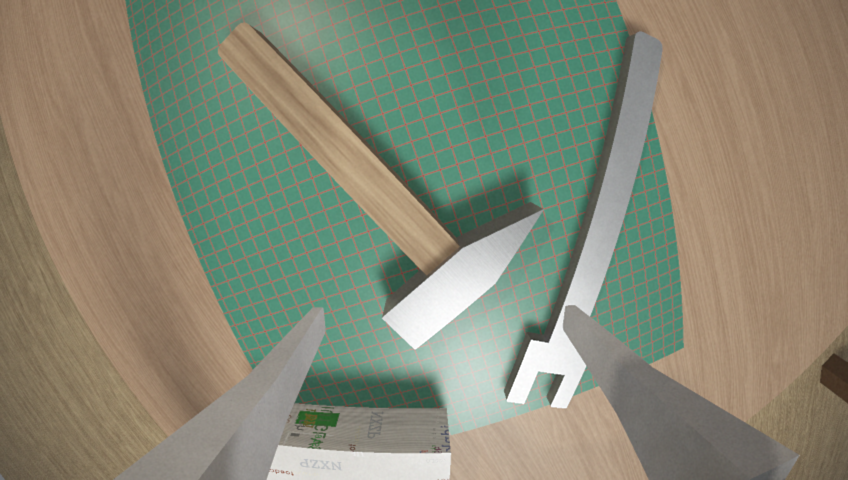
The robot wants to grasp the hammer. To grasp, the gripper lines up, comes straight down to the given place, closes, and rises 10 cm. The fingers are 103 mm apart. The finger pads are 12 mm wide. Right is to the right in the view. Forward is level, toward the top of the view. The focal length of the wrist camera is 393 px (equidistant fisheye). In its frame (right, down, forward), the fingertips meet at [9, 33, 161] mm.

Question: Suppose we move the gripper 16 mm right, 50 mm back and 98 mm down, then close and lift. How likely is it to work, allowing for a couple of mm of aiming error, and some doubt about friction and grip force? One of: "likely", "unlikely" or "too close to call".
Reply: unlikely

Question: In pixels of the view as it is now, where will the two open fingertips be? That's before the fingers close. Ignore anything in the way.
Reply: [386, 325] and [531, 322]

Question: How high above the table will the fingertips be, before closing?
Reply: 6 mm

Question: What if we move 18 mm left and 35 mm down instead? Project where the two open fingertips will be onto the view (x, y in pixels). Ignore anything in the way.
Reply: [306, 289] and [508, 289]

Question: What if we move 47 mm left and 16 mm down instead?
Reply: [240, 300] and [453, 304]

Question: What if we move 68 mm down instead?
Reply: [351, 269] and [525, 268]

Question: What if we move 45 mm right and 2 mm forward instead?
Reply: [431, 315] and [650, 306]
